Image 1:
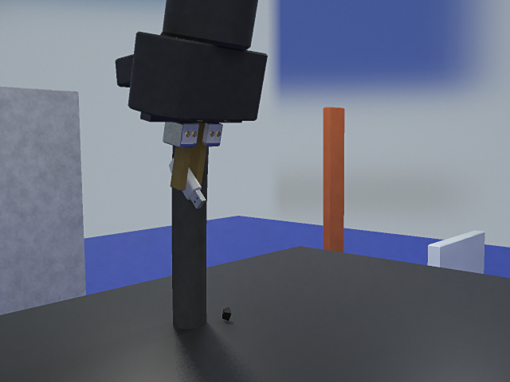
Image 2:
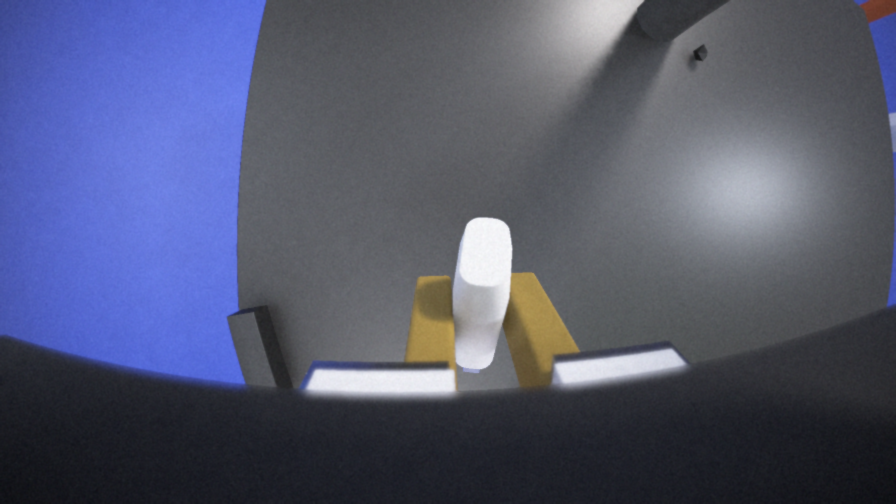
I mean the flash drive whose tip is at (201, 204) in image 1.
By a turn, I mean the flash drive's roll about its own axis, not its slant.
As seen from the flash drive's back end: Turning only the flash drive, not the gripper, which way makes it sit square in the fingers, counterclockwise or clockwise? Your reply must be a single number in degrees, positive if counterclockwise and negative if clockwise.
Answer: +10
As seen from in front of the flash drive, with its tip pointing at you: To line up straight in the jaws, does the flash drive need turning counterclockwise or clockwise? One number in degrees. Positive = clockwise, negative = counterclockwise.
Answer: +10
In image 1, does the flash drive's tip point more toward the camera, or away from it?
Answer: Toward
